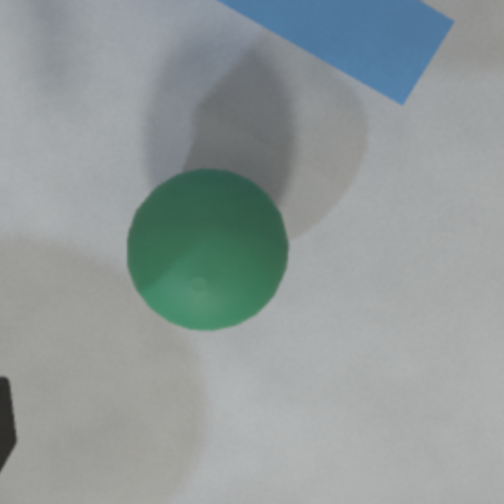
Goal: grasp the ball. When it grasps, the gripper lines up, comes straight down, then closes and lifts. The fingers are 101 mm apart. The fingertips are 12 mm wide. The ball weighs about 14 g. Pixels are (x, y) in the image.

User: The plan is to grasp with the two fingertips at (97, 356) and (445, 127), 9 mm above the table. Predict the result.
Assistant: It's held firmly, and lifts cleanly.
